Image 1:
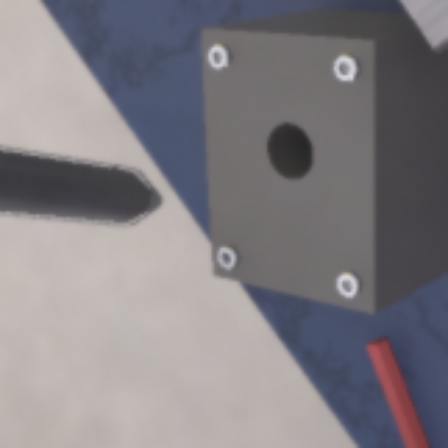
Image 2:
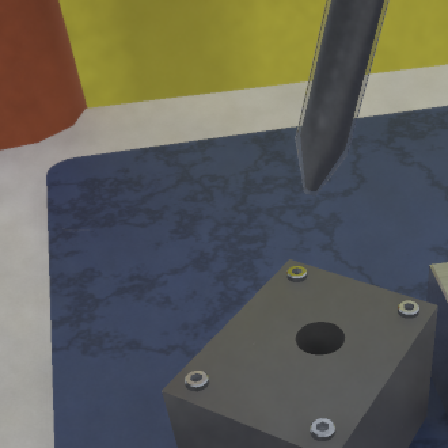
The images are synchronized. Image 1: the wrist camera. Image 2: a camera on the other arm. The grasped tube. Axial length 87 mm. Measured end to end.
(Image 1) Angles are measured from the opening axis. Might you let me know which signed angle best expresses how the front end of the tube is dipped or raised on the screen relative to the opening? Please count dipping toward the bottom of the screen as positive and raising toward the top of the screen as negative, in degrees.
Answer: +15°
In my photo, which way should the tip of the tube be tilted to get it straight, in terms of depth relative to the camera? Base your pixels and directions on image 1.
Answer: Toward the camera
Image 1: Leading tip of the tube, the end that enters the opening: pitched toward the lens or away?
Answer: Away
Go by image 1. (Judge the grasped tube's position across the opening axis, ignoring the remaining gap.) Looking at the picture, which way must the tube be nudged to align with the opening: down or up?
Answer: Up
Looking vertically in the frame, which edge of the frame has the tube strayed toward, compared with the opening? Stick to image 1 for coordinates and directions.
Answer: The bottom edge
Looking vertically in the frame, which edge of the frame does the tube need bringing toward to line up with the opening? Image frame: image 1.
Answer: The top edge
